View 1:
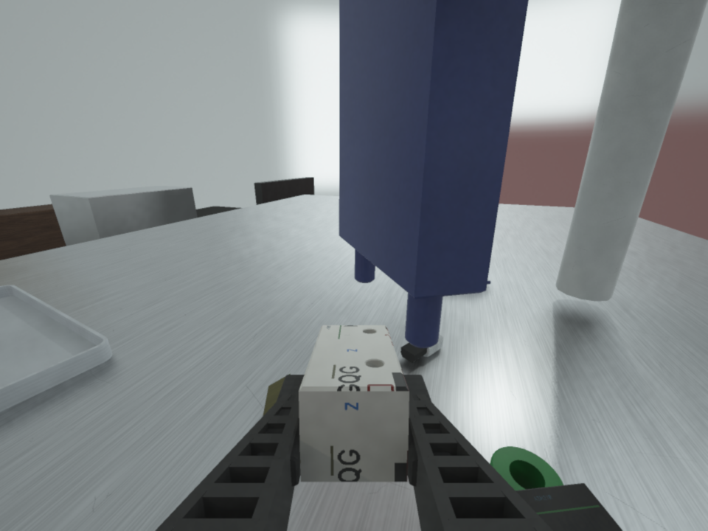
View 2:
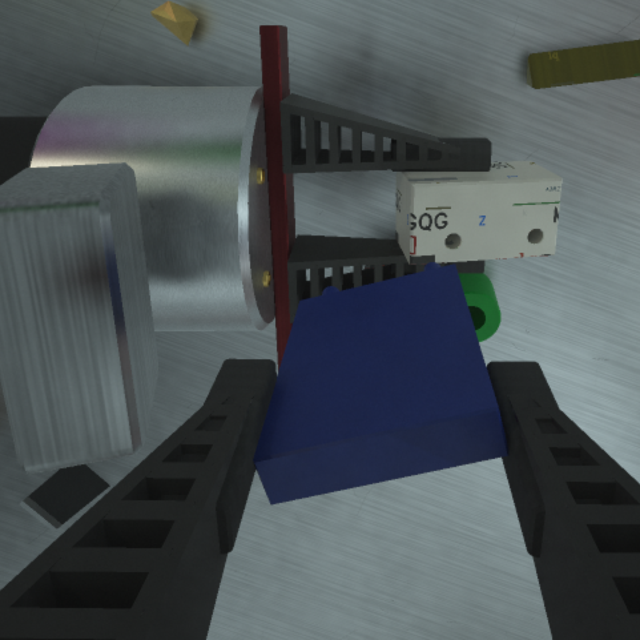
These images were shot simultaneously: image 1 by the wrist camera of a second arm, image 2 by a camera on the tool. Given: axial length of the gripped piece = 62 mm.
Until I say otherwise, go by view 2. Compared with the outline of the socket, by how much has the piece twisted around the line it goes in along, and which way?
Anticlockwise, 15.1°.
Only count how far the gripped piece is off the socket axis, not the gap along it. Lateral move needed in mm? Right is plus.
41.6 mm
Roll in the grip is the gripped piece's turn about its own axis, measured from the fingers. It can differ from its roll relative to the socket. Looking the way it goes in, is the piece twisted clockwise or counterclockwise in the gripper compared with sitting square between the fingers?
It's twisted counterclockwise in the gripper.
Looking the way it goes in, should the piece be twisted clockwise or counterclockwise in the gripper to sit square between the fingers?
It should be twisted clockwise in the gripper.
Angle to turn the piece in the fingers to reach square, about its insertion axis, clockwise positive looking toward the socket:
+15.1°
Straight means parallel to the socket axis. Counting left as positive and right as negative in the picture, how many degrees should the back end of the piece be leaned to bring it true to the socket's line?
-9.6°
